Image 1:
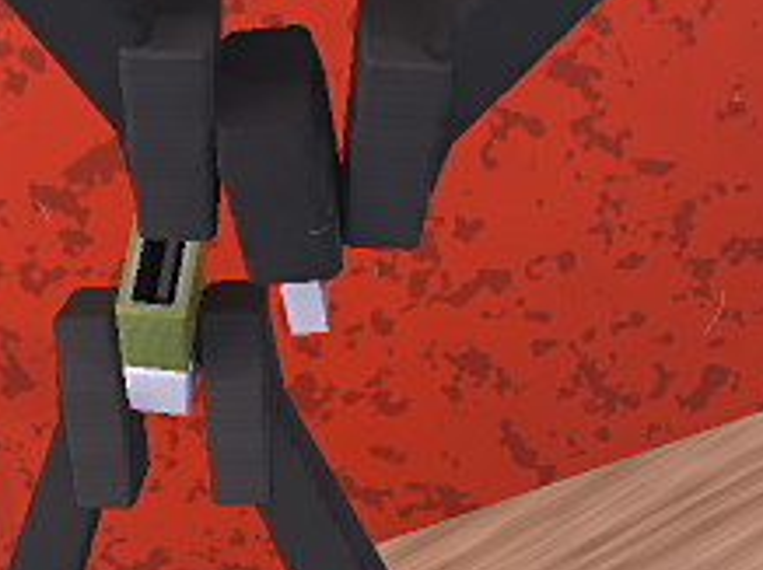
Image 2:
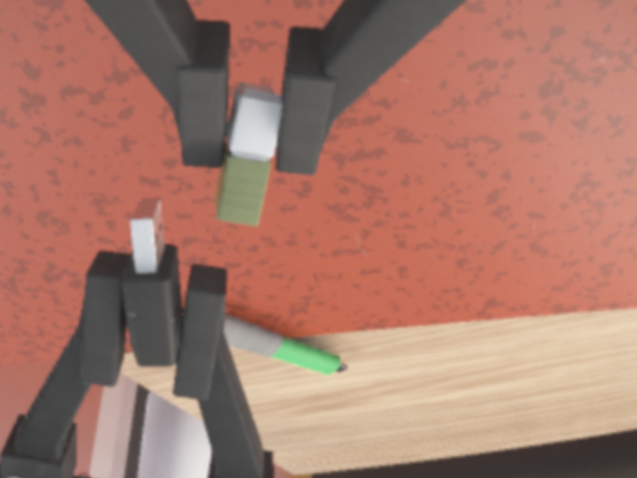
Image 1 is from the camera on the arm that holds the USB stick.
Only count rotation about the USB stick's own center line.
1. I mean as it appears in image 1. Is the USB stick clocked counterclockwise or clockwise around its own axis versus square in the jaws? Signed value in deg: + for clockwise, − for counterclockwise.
0
